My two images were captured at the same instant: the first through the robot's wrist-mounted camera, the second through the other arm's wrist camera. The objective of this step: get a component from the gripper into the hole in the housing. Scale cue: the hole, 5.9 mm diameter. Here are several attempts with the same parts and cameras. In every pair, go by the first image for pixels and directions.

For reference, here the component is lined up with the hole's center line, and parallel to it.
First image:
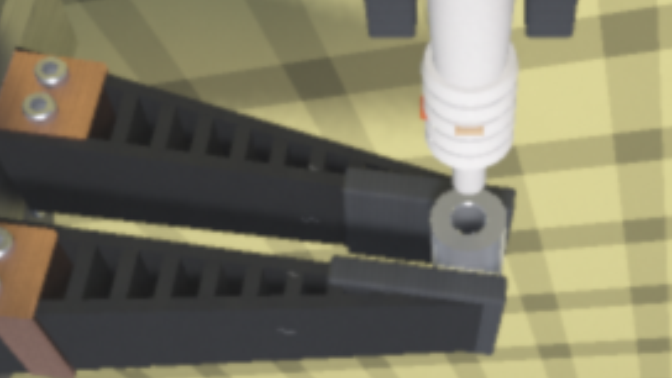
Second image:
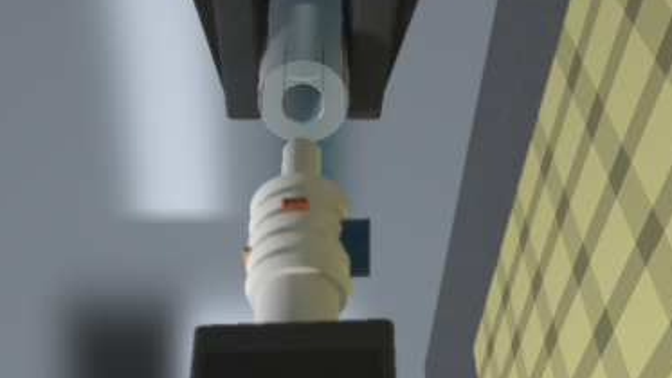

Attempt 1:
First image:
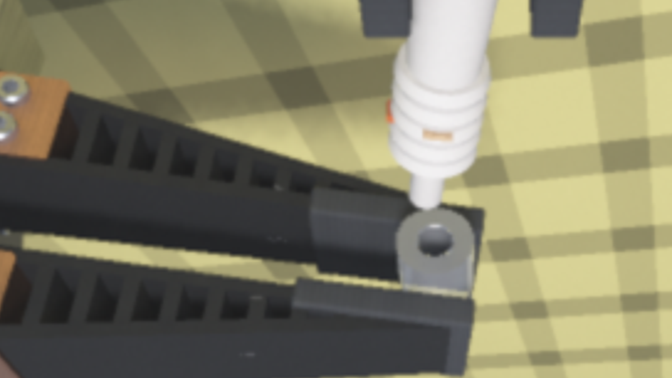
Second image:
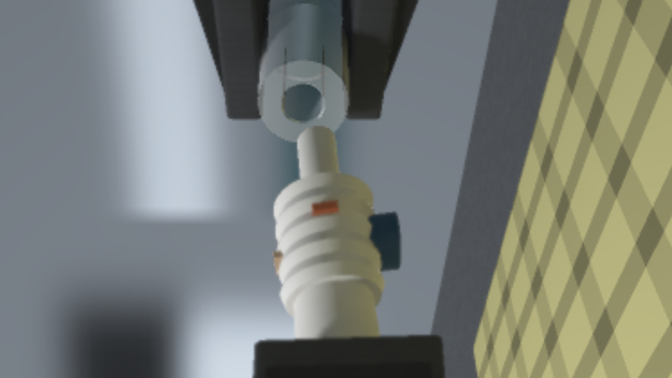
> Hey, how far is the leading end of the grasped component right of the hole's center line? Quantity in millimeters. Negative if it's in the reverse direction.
-1.1

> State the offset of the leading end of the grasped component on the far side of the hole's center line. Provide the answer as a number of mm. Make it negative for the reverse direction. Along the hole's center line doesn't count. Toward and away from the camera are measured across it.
2.1

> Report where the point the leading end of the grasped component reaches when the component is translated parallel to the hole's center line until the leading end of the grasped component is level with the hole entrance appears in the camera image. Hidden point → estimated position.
(427, 230)

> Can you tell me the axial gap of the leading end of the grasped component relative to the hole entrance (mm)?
8.6 mm

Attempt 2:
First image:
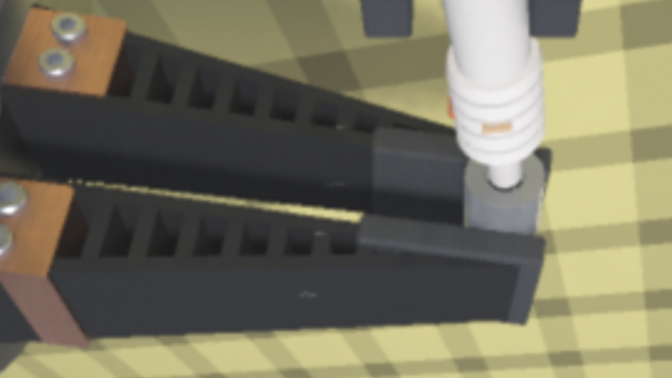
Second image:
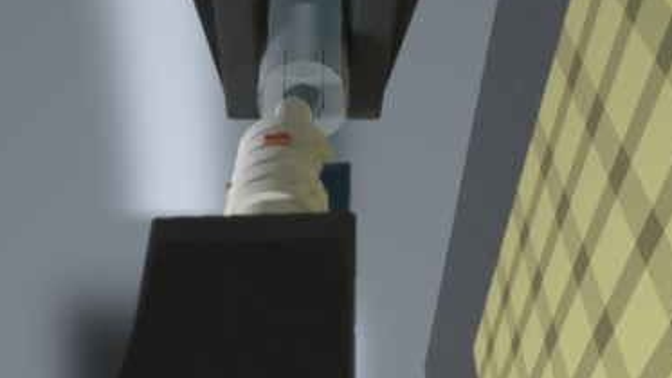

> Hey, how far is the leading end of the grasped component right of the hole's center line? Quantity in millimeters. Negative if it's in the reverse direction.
0.1

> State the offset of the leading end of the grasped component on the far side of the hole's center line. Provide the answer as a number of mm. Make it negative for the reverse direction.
-1.3

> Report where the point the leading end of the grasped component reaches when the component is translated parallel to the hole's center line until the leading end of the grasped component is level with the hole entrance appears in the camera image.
(505, 181)

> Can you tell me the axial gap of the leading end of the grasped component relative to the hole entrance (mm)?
1.7 mm

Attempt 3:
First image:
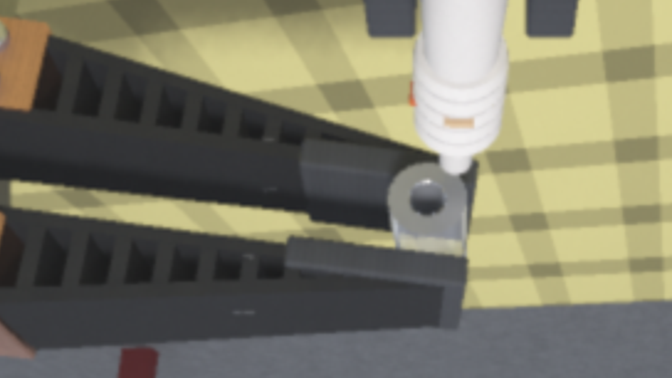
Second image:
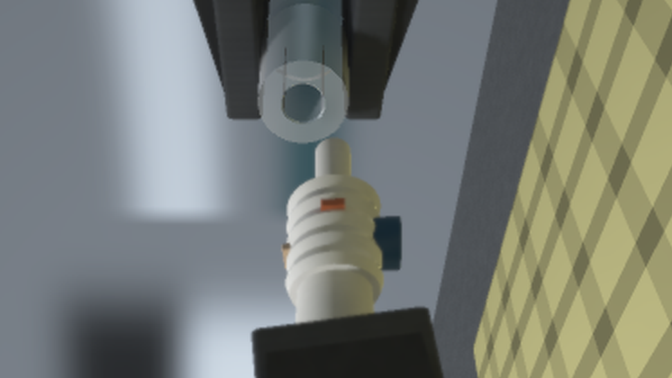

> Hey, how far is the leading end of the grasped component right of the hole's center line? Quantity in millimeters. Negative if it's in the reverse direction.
4.7

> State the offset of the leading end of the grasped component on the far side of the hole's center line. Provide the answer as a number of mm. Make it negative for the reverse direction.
3.8

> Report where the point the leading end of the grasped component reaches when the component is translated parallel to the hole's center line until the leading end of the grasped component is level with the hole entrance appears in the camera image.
(455, 175)

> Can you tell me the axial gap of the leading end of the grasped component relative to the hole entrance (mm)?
4.3 mm

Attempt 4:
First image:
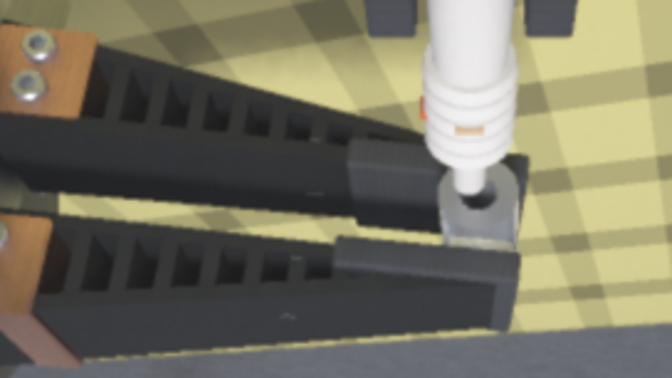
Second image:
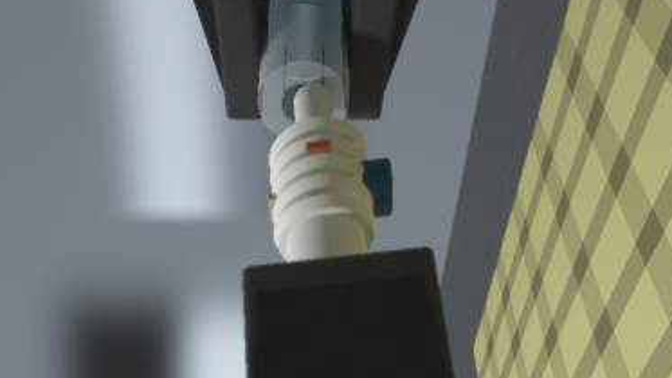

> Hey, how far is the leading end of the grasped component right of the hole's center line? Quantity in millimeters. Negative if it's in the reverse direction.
-1.4

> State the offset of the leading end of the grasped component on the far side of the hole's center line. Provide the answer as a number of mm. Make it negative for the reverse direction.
1.5

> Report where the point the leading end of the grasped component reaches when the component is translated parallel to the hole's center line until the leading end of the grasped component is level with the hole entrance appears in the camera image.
(469, 185)

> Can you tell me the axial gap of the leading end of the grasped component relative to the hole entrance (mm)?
1.0 mm
